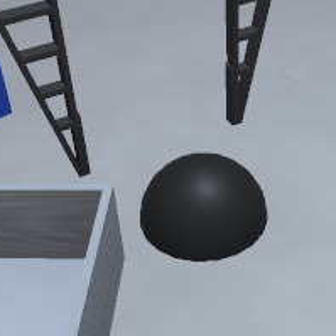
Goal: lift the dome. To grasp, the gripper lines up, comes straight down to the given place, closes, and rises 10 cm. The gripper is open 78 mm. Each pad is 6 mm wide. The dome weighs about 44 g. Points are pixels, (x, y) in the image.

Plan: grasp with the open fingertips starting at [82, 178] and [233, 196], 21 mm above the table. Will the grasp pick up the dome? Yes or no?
No
